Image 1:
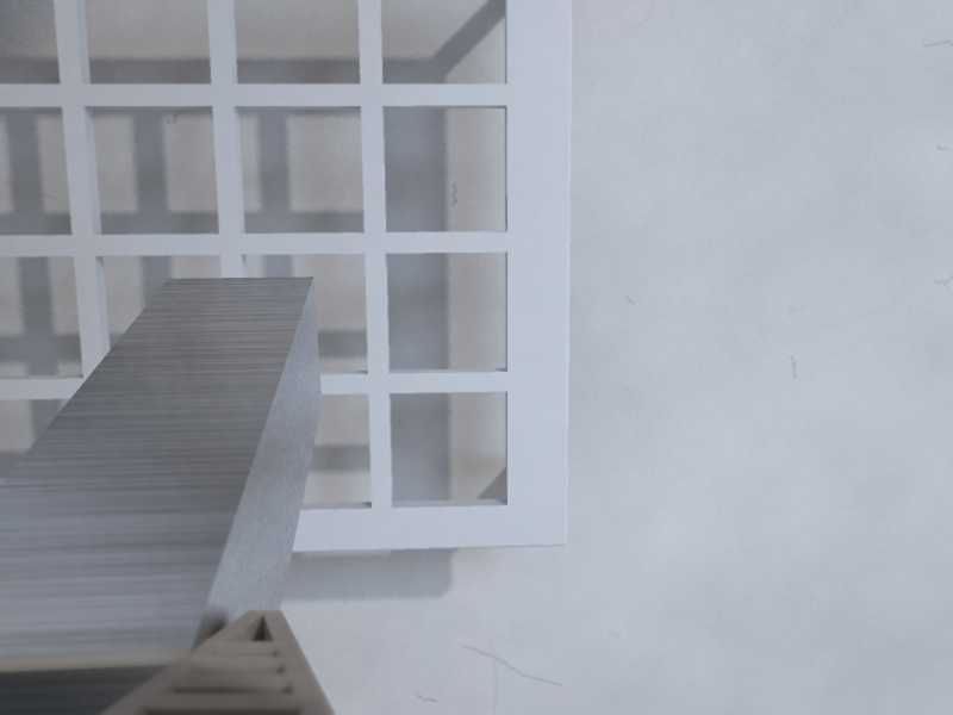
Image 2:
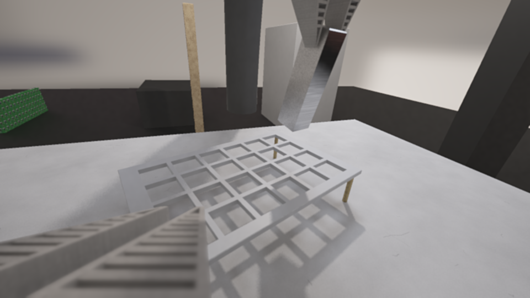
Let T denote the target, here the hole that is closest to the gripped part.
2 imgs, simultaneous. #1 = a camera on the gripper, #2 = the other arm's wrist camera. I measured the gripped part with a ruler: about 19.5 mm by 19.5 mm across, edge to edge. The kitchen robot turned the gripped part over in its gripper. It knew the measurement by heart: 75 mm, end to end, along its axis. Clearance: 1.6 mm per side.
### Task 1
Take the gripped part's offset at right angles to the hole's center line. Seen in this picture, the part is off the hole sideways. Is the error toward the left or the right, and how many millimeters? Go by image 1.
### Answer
Toward the left, 2 mm

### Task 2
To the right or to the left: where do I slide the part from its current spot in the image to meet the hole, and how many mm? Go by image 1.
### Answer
To the right, 2 mm

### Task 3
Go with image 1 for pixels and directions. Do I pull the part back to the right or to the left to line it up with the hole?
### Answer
right

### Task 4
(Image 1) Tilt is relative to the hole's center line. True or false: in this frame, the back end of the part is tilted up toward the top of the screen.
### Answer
False

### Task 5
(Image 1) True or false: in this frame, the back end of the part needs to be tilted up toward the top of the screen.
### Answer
True
